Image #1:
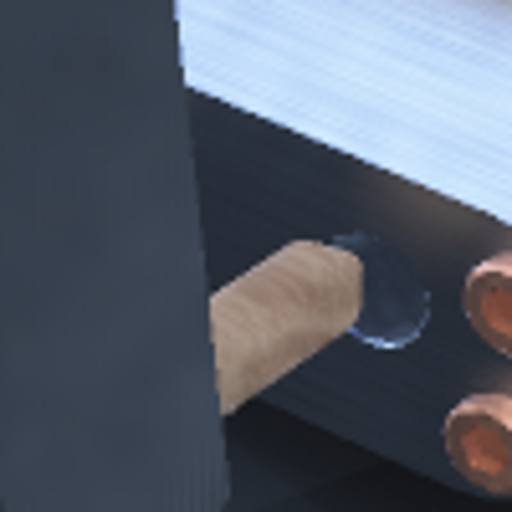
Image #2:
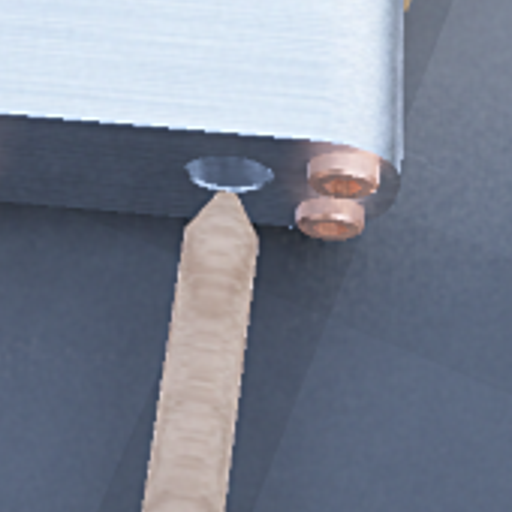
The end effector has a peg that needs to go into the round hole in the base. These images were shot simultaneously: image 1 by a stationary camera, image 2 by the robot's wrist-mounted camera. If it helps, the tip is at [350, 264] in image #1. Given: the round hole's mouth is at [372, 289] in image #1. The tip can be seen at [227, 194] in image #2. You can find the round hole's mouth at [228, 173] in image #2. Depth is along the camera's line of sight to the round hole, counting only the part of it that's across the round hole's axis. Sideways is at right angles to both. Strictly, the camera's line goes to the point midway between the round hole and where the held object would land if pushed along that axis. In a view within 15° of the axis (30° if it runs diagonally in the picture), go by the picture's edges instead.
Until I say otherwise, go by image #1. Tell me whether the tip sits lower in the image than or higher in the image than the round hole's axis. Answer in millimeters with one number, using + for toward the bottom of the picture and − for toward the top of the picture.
-2.0
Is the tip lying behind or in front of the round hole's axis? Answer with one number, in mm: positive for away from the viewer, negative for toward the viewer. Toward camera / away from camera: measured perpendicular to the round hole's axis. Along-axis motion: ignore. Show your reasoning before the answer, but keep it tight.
Image #1: tip at [350, 264], round hole at [372, 289]
Image #2: tip at [227, 194], round hole at [228, 173]
Let g be the gap along the axis, d the offset away from image #1's camera, and s the offset downward in image #1
s ≈ -2.0 mm
In image #1 it looks 0.1 mm out along the axis: 0.65 g + 0.76 d = 0.1
In image #2 it looks 1.8 mm out along the axis: 0.92 g + 0.32 d + 0.23 s = 1.8
Solving: g = 3.4 mm, d = -2.8 mm
Answer: -2.8
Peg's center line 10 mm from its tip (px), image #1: [261, 326]
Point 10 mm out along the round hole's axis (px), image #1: [292, 354]
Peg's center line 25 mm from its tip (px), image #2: [186, 486]
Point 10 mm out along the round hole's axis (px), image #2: [220, 279]
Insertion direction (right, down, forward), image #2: [0.09, -0.88, 0.47]
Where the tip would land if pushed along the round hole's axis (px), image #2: [230, 158]
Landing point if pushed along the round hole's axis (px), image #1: [378, 243]
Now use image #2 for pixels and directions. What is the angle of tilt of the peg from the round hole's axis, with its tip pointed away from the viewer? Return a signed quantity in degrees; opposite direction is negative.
0
